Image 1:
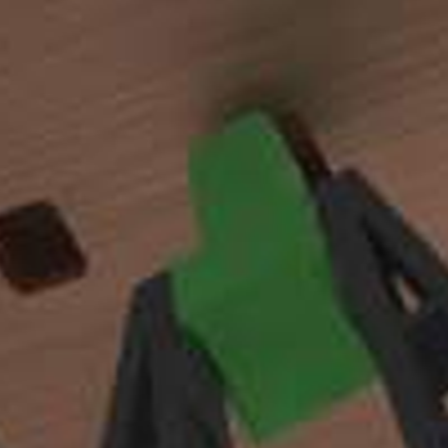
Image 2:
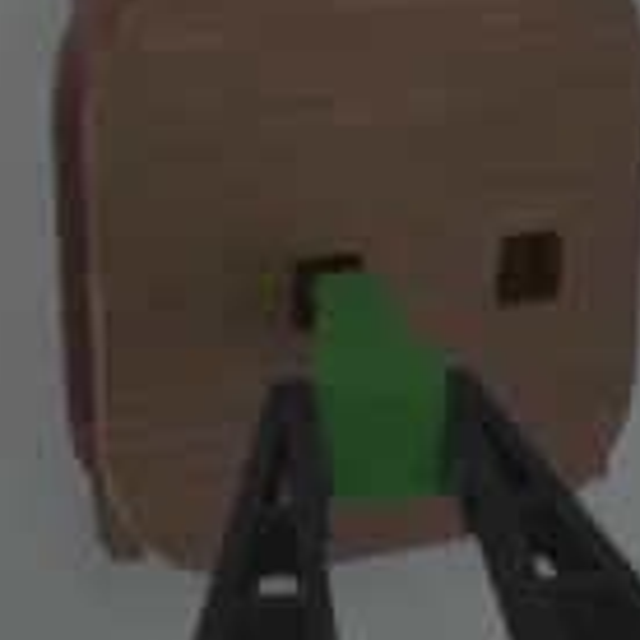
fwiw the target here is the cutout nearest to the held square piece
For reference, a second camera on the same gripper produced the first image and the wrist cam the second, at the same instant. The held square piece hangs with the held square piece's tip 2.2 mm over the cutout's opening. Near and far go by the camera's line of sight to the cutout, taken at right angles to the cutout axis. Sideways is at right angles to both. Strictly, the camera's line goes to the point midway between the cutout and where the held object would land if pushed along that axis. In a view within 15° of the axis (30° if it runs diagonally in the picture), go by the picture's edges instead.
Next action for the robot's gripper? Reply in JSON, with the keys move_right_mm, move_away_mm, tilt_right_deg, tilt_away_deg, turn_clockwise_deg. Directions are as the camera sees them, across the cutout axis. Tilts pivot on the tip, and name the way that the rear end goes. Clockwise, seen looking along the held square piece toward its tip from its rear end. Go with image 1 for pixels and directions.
{"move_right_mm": 2.2, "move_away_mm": -0.5, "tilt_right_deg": -12, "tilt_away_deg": 16, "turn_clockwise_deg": 3}
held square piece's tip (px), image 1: (244, 168)
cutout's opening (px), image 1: (274, 162)
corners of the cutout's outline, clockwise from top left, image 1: (210, 137), (296, 105), (339, 188), (254, 217)
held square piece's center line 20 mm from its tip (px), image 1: (264, 250)
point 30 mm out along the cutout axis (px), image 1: (191, 350)
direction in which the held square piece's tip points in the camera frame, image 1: [-0.08, -0.33, 0.94]
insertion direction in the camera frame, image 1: [0.21, -0.48, 0.85]
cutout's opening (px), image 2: (328, 292)
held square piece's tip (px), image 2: (351, 307)
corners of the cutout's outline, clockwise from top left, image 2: (291, 258), (364, 250), (363, 325), (292, 334)
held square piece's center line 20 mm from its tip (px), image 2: (366, 370)
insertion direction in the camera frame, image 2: [-0.42, -0.28, 0.86]
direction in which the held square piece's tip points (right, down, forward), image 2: [-0.08, -0.33, 0.94]
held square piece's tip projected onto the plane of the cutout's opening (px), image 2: (343, 302)
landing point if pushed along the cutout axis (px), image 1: (249, 156)
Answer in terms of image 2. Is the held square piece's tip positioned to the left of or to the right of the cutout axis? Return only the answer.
right
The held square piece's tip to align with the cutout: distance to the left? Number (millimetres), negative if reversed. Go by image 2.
2
